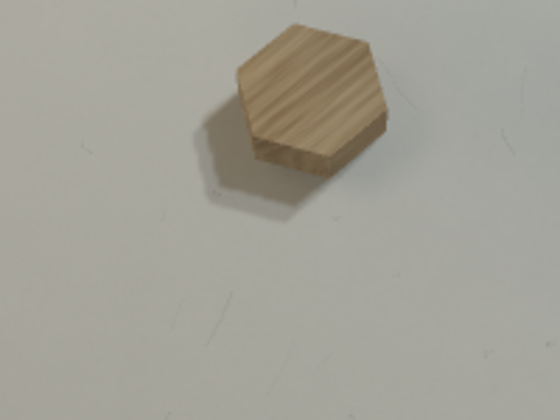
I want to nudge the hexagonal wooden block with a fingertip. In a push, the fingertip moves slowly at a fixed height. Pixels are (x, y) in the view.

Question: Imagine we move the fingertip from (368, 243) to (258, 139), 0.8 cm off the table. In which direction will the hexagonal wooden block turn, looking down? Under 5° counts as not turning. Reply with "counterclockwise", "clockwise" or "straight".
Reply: clockwise
